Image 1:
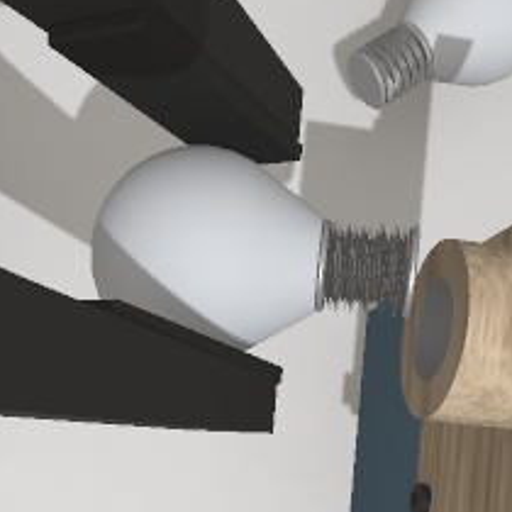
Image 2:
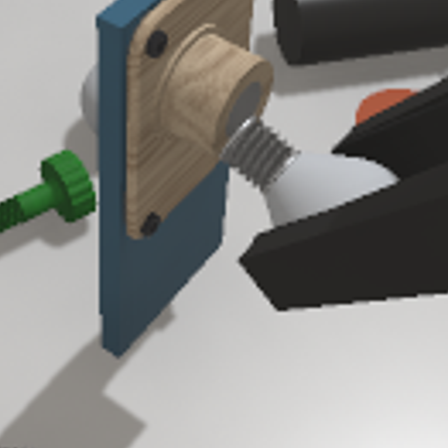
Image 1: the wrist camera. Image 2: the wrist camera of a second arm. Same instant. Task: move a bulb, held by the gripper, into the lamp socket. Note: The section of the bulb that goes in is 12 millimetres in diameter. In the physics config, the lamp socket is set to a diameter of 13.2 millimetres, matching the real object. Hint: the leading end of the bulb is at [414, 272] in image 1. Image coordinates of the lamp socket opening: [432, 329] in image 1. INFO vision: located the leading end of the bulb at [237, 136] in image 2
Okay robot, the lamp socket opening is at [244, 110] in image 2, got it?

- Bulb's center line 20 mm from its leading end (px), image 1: [256, 261]
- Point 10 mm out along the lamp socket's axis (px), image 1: [356, 320]
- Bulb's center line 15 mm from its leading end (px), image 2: [295, 185]
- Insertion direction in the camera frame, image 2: [-0.78, -0.40, 0.48]
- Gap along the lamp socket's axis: 2.9 mm
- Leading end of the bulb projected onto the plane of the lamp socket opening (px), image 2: [225, 130]
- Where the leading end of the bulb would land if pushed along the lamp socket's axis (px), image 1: [436, 275]

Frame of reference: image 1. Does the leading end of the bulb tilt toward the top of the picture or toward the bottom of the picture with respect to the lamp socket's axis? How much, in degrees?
2.6 deg up

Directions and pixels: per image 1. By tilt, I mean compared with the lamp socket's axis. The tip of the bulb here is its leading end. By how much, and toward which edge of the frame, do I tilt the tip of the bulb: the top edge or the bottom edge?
2.6° toward the bottom edge

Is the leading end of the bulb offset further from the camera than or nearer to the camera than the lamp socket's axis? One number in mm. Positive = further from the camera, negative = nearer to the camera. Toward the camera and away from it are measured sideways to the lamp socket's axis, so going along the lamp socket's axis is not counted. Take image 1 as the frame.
1.8

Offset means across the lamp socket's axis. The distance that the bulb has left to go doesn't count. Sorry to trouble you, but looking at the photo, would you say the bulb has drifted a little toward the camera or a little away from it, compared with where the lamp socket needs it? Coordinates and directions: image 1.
away

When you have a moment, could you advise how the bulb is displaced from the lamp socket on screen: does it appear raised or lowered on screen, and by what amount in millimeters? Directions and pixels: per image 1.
Raised, 6.7 mm

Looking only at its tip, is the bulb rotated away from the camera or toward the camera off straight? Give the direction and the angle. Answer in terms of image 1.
Toward the camera, 16.3°

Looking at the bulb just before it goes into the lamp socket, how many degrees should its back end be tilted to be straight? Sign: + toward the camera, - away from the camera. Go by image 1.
+16.3°
